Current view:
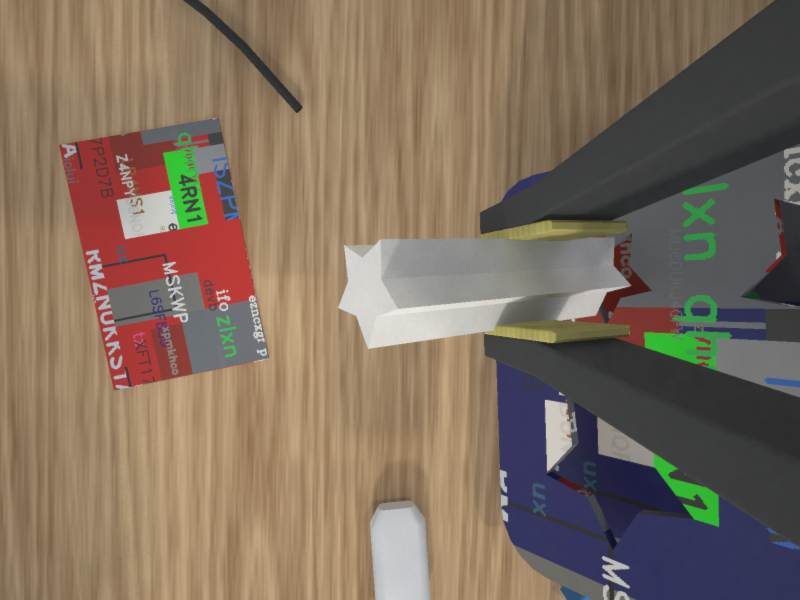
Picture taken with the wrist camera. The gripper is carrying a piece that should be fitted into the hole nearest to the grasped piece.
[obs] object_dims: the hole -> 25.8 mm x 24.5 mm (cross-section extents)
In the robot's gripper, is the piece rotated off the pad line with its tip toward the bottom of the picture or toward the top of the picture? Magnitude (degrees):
Up, 2°
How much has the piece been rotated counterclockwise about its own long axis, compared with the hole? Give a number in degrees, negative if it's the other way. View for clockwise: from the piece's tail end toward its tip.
0
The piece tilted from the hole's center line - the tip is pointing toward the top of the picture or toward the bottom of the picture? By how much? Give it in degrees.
Up, 1°
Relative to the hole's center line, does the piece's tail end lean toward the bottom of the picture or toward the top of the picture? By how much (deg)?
Down, 1°
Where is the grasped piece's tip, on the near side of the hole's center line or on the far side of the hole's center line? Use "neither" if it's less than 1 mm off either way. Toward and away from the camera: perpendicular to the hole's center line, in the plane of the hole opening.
Near side
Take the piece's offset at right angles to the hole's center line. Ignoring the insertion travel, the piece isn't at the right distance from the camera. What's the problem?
It's too close to the camera.
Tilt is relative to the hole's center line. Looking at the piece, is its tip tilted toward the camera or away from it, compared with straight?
toward
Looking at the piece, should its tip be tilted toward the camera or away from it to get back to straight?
away
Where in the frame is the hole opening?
(605, 276)
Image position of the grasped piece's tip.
(593, 273)
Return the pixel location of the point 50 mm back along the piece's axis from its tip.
(447, 284)
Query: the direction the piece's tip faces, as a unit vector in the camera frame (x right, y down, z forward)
[0.81, -0.07, 0.58]
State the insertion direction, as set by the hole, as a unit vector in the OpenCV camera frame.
[0.78, -0.05, 0.62]
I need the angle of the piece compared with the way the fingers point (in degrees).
75°
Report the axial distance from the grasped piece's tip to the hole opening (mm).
9.8 mm
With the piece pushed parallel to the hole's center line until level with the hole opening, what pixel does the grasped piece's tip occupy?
(614, 272)
